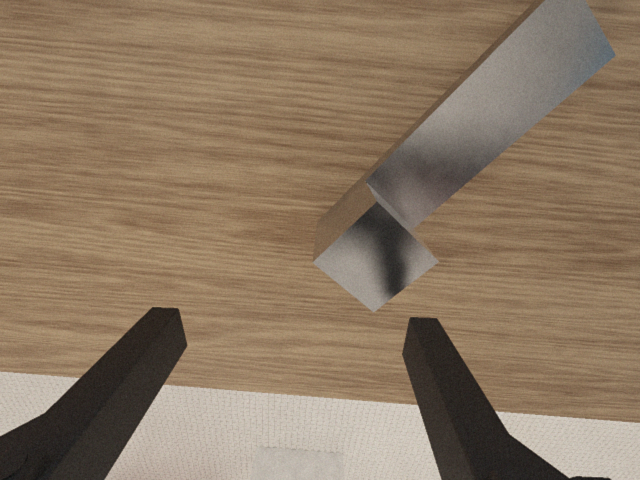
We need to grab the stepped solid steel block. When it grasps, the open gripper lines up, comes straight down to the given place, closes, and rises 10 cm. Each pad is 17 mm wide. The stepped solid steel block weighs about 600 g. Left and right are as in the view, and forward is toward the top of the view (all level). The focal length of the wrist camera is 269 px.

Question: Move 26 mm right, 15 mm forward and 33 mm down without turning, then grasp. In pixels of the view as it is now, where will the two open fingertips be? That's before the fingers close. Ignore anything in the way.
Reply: (272, 248) and (451, 254)

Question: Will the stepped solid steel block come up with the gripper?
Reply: Yes.
